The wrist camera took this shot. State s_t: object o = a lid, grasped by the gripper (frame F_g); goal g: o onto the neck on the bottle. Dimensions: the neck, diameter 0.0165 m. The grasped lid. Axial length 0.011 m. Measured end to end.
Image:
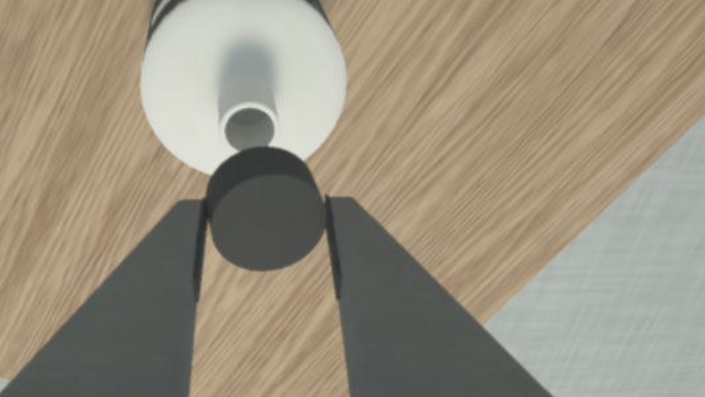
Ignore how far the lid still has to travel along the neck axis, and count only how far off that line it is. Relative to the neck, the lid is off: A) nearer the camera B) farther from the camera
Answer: A
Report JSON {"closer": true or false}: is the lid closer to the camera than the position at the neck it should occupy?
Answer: {"closer": true}
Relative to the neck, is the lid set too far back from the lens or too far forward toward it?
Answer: Too far forward toward the lens, 8.5 mm.
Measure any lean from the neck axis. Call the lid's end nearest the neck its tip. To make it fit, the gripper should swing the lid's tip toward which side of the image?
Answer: Right
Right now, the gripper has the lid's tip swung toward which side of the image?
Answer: Left
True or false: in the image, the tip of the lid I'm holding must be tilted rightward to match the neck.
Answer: True
